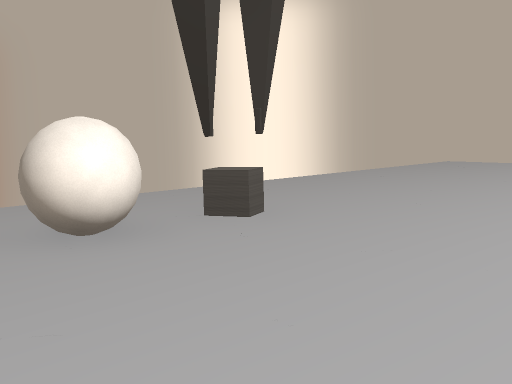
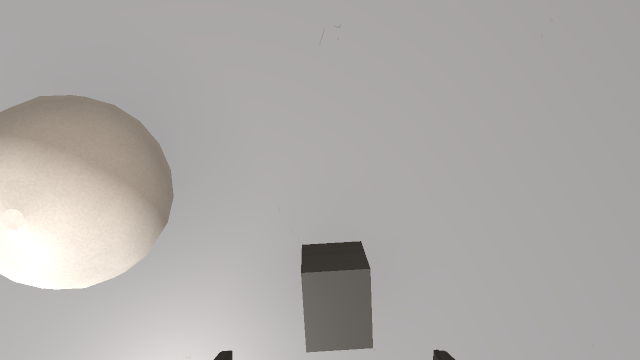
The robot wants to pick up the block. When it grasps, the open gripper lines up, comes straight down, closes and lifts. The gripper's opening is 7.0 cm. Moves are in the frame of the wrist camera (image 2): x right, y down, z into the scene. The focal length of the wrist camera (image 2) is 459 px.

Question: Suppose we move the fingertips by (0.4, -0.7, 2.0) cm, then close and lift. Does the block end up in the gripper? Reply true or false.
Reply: false

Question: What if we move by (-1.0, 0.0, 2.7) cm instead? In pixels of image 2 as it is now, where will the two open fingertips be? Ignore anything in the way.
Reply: (221, 330) and (393, 330)

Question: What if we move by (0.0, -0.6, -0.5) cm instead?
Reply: (230, 343) and (436, 342)
